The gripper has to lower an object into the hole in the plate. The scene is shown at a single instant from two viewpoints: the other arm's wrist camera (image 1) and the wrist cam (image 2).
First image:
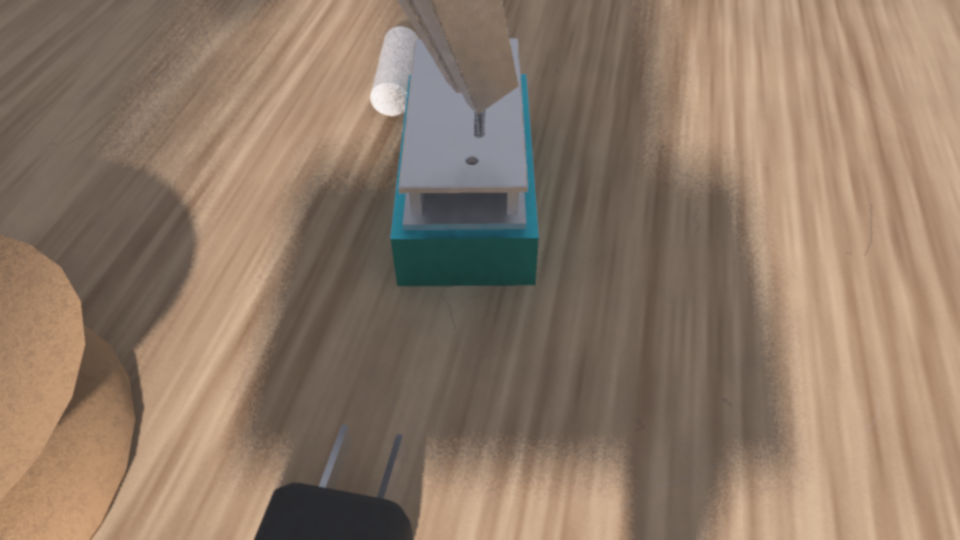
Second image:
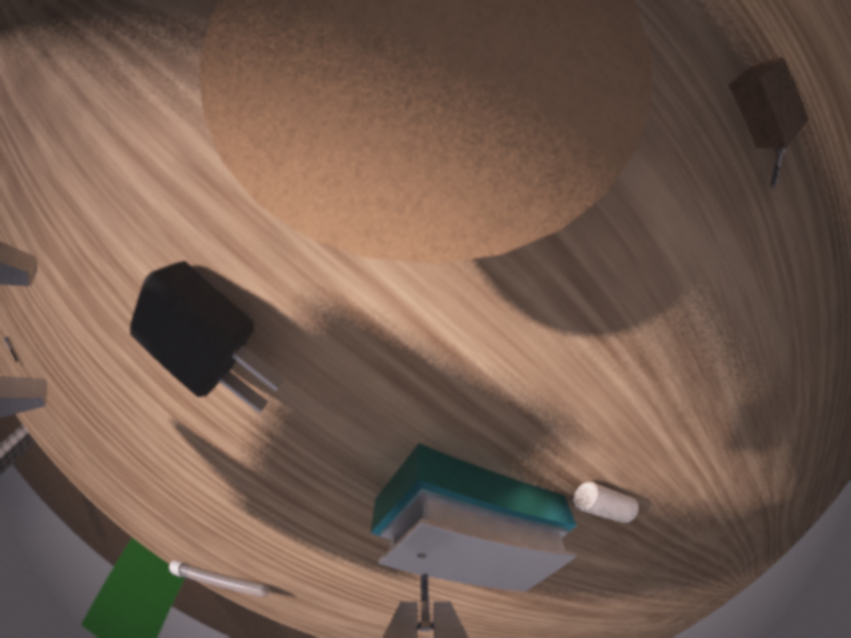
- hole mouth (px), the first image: (471, 160)
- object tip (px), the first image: (479, 135)
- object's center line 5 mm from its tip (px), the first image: (479, 118)
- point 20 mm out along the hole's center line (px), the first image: (470, 96)
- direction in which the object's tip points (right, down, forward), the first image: [-0.02, 0.70, 0.71]
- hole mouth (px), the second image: (421, 556)
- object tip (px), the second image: (424, 574)
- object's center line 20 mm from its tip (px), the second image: (425, 625)
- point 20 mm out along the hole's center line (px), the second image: (421, 605)
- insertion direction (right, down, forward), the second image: [0.00, -0.35, 0.94]
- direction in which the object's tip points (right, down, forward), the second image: [-0.02, -0.39, 0.92]
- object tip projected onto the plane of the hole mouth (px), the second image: (424, 559)
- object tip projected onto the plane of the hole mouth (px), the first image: (479, 155)
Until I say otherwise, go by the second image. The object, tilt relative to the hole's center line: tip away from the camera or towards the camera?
towards
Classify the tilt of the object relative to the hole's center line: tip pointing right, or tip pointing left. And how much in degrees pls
left, 1°
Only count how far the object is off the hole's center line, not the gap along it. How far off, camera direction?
2.8 mm too far from the camera.
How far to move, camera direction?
2.8 mm toward the camera.
